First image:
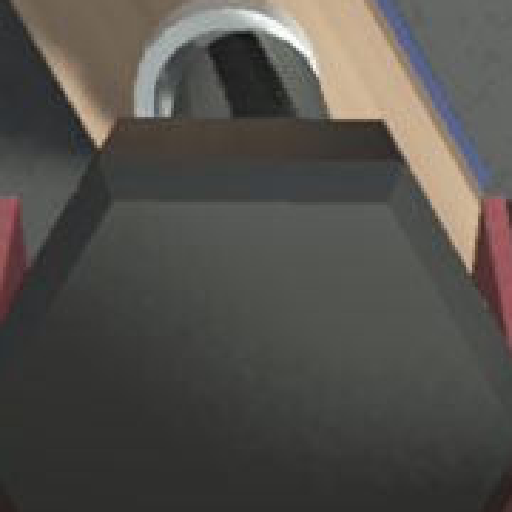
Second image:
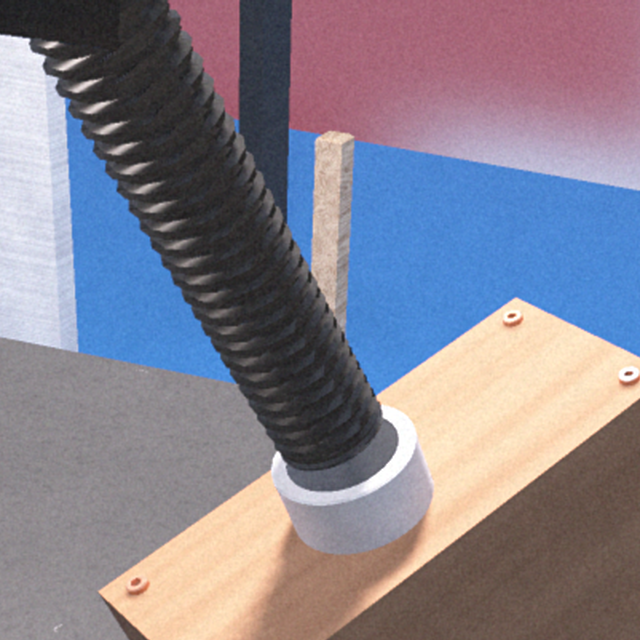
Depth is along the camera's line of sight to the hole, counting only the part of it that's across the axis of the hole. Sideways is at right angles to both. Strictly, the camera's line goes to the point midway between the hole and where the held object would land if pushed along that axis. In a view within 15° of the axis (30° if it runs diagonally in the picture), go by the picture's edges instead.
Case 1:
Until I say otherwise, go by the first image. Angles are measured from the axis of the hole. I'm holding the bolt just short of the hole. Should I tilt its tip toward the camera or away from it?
Toward the camera.

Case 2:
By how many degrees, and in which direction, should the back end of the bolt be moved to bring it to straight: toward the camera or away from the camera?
6°, away from the camera

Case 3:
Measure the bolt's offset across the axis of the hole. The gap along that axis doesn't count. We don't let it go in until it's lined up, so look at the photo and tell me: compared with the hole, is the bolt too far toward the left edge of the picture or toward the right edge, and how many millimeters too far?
Toward the right edge, 3.1 mm

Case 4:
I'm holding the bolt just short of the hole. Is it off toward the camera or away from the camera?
It's off toward the camera.

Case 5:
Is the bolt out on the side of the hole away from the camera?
No
